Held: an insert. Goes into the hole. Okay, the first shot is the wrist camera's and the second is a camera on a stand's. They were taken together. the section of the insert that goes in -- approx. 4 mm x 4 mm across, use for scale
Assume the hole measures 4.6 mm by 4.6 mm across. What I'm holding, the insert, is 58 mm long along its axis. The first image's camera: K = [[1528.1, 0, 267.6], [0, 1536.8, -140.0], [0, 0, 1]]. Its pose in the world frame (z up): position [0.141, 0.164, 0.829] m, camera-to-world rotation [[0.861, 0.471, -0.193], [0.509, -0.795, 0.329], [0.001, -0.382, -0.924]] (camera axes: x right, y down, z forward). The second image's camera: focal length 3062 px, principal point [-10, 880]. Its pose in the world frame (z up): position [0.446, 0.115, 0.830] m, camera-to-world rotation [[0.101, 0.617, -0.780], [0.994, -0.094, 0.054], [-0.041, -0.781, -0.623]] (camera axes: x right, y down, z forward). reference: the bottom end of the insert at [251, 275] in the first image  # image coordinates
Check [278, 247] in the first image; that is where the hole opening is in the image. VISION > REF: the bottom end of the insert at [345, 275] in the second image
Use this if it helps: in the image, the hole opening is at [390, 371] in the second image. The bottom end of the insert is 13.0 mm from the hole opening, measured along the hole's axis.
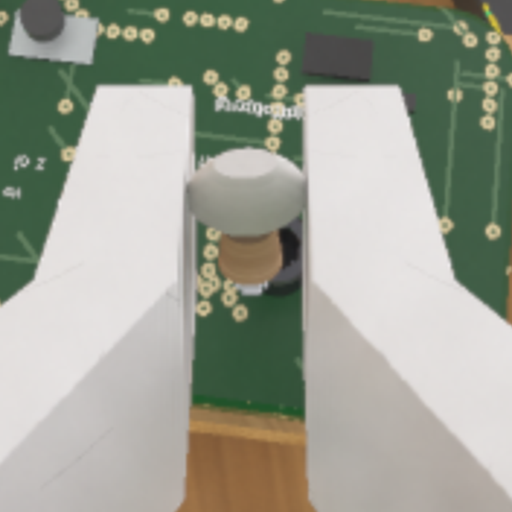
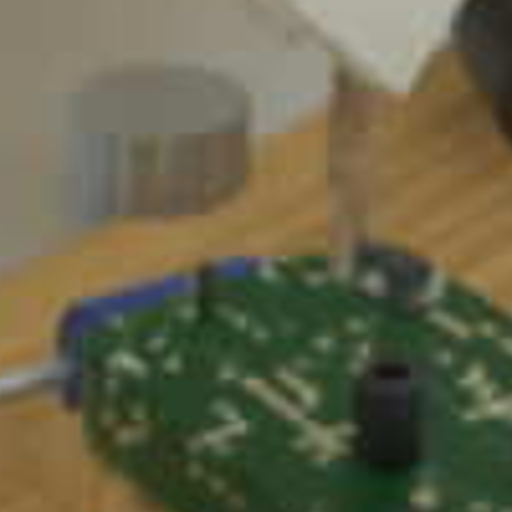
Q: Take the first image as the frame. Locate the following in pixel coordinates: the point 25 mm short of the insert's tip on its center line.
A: [249, 237]
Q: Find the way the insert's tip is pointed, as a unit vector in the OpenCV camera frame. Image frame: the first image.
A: [0.00, 0.39, 0.92]
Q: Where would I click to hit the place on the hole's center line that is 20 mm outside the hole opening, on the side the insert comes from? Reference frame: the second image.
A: [397, 217]
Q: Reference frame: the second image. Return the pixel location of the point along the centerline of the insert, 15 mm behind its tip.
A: [350, 155]
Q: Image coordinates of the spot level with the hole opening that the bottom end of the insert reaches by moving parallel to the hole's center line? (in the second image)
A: [342, 374]
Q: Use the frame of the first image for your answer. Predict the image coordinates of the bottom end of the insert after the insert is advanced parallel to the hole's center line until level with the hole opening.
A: [252, 291]
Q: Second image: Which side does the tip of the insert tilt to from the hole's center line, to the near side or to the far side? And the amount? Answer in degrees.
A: 0°
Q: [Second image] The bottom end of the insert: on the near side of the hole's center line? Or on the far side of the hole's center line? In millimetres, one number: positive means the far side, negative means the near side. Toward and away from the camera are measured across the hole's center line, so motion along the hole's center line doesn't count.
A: -1
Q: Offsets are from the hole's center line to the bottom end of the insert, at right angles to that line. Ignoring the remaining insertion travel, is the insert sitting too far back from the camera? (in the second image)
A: No.
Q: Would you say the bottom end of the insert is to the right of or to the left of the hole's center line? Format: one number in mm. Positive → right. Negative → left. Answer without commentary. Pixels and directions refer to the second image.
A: -6
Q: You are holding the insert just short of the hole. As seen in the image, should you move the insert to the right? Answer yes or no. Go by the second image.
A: Yes
